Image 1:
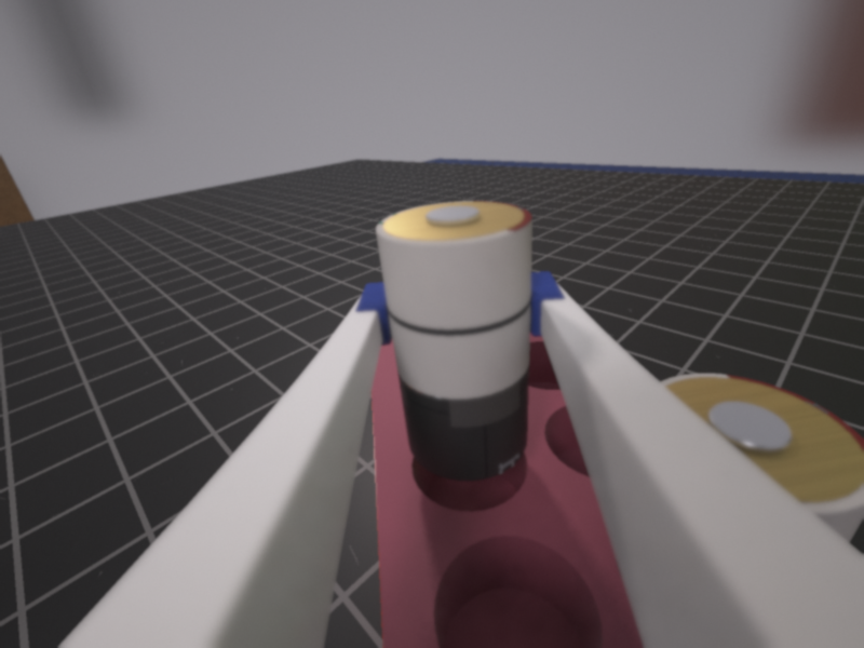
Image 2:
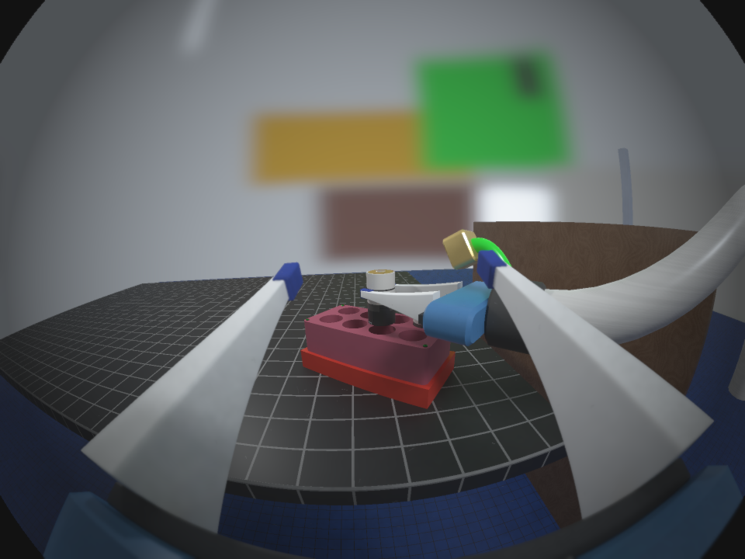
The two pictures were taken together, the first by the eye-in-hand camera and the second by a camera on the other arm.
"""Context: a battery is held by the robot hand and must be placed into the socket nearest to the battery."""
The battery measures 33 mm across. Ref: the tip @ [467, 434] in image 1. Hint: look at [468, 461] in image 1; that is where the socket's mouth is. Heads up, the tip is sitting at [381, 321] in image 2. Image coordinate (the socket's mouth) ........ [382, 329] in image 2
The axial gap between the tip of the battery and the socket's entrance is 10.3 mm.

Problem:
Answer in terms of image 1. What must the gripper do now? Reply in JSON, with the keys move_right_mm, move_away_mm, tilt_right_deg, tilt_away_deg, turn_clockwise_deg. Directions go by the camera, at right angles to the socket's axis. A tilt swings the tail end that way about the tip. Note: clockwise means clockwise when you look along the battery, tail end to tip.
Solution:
{"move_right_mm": 0.0, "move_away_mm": 0.0, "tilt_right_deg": 0, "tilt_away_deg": 0, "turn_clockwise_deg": 0}
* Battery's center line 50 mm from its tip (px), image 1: [455, 266]
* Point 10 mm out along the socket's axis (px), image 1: [467, 435]
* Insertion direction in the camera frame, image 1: [0.08, 0.89, 0.46]
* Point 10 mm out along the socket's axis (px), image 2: [381, 321]
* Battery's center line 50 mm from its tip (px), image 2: [380, 280]
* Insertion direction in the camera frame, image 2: [0.03, 0.98, 0.19]
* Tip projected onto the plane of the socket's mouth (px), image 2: [382, 329]
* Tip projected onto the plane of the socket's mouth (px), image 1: [468, 461]
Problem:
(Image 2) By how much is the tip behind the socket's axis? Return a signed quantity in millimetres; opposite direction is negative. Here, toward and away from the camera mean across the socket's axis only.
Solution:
0.0
